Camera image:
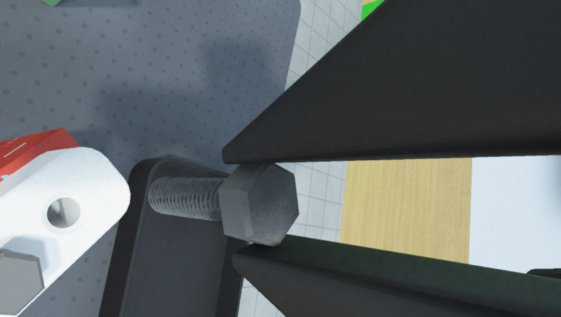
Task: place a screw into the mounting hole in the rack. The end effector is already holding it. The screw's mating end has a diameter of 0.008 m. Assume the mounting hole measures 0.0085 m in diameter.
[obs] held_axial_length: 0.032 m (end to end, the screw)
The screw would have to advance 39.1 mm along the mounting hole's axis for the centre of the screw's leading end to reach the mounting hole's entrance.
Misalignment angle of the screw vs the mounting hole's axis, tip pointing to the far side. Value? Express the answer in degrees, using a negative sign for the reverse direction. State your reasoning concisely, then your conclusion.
If it were straight, the screw would be seen about 31° from end-on
It's seen about 31° from end-on
Its back end leans 31 - 31 = 0°
Answer: 0
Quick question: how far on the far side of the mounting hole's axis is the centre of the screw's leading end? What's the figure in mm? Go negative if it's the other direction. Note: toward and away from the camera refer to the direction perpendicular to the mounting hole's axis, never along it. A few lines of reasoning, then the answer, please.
Tip at [164, 195], mounting hole at [66, 213]
Gap along the axis ≈ 39.1 mm
Pushed straight in, it lands at [89, 190]
Its miss has a component of 17.4 px to the far side
Scale that way ≈ 3.83 px/mm
Offset = 17.4 / 3.83 = 4.5 mm
Answer: 4.5
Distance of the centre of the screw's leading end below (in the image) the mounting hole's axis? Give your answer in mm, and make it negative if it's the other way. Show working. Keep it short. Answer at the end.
Tip at [164, 195], mounting hole at [66, 213]
Gap along the axis ≈ 39.1 mm
Pushed straight in, it lands at [89, 190]
Its miss has a component of 25.9 px toward the top of the picture
Scale that way ≈ 3.67 px/mm
Offset = 25.9 / 3.67 = 7.1 mm
Answer: -7.1
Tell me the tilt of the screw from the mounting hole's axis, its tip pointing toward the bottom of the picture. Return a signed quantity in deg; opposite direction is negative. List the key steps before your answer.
Tip at [164, 195]
30 mm back along its center line: [264, 203]
If it were straight, that would be at [266, 201]
The difference has a component of 1.4 px toward the bottom of the picture
At about 6.27 px/mm, that's 1.4 / 6.27 = 0.2 mm
Its back end leans asin(0.2 / 30) = 0° that way
Answer: 0
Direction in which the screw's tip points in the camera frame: [-0.75, 0.02, 0.66]
